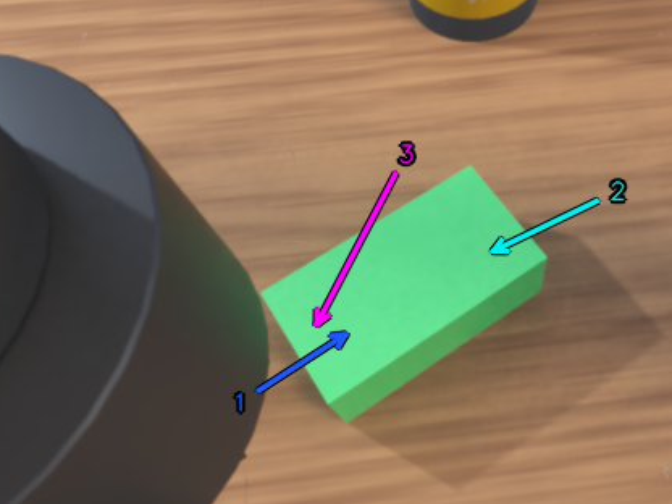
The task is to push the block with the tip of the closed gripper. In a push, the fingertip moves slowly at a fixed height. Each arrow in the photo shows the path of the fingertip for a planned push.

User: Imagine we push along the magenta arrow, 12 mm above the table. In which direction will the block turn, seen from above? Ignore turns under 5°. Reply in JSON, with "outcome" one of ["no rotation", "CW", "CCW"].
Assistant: {"outcome": "CCW"}
